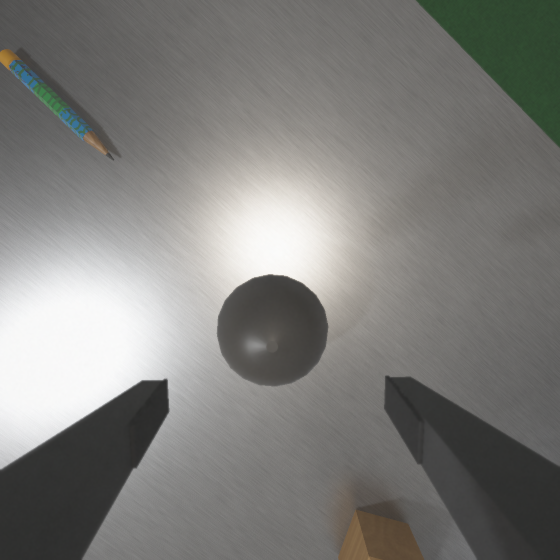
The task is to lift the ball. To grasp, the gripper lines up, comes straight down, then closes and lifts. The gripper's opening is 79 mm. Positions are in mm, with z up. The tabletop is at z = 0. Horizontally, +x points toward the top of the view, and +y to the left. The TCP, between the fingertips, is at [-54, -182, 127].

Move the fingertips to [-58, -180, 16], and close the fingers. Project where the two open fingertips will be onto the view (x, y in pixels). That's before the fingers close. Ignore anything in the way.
[213, 326] and [331, 325]

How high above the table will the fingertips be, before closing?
16 mm

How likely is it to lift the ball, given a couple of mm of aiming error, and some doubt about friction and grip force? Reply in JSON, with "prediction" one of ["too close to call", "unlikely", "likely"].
{"prediction": "likely"}

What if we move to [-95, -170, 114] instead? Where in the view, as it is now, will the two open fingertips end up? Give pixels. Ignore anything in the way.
[153, 473] and [342, 470]

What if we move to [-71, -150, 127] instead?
[84, 439] and [297, 436]
